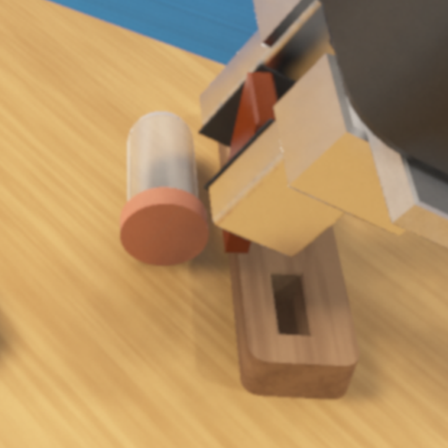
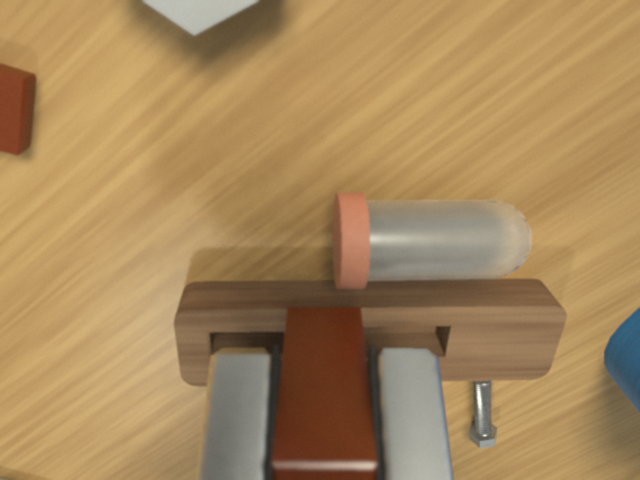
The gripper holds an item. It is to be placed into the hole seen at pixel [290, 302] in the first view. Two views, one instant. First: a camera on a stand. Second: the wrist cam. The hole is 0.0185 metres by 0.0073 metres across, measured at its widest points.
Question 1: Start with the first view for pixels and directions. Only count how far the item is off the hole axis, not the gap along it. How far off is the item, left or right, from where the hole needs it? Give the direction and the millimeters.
16.7 mm left
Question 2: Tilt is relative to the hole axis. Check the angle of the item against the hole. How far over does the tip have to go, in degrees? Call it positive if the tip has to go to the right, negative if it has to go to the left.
+2.3°
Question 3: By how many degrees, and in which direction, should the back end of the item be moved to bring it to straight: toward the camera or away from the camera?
3.4°, away from the camera
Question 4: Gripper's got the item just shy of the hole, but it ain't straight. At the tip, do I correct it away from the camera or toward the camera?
Toward
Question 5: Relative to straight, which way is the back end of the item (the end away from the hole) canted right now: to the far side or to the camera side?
Camera side
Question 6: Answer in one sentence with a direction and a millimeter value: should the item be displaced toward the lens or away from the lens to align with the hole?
It should be displaced 14.8 mm toward the lens.
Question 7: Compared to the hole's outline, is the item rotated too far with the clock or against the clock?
against
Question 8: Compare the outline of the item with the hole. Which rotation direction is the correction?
Clockwise
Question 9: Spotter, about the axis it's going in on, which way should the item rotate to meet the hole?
Clockwise
